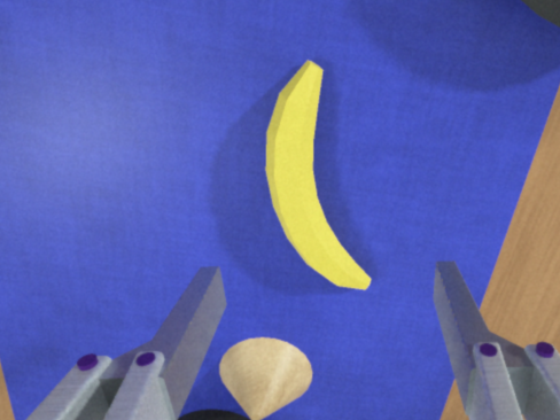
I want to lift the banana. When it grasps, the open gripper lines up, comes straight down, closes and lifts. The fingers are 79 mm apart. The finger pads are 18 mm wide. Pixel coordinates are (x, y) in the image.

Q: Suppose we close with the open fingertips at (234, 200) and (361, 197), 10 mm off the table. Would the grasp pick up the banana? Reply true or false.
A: true
